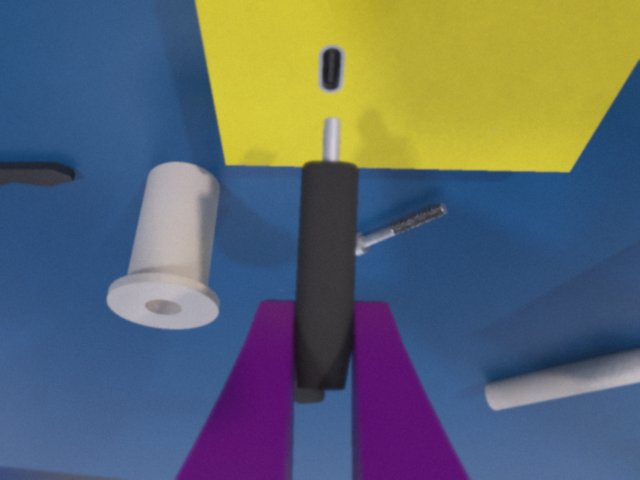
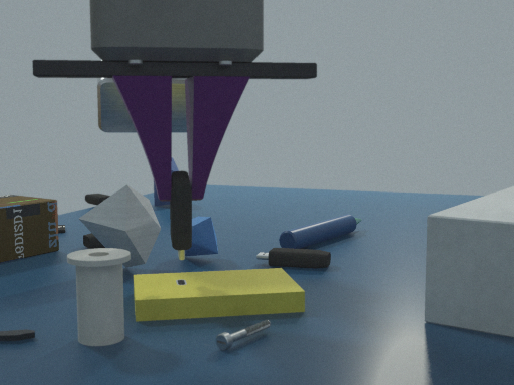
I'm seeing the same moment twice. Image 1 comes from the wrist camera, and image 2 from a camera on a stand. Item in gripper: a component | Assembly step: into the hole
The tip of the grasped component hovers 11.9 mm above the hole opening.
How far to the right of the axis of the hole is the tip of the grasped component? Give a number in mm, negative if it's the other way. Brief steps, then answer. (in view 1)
Tip at [332, 125], hole at [331, 69]
Gap along the axis ≈ 11.9 mm
Pushed straight in, it lands at [332, 69]
Its miss has a component of 0.7 px to the right
Scale that way ≈ 6.28 px/mm
Offset = 0.7 / 6.28 = 0.1 mm
So: +0.1
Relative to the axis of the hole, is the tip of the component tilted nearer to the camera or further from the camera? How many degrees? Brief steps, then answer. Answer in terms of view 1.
If it were straight, the component would be seen about 47° from end-on
It's seen about 72° from end-on
Its tail end leans 72 - 47 = 25° further from the camera, so its tip points nearer to the camera
So: Nearer, 25°
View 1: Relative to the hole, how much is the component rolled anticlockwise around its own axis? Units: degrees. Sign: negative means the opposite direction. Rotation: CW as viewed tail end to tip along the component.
+1
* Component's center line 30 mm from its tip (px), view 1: [323, 329]
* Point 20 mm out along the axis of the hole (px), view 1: [331, 168]
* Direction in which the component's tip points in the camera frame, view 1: [0.04, -0.99, 0.12]
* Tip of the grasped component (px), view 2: [181, 254]
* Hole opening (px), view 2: [181, 282]
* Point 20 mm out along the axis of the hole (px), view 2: [180, 235]
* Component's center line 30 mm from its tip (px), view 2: [180, 194]
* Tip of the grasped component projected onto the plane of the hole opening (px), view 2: [181, 282]
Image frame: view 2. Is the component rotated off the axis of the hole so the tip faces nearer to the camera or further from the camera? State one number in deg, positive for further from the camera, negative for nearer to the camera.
+25
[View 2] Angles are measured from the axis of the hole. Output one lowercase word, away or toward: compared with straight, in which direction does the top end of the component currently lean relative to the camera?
toward
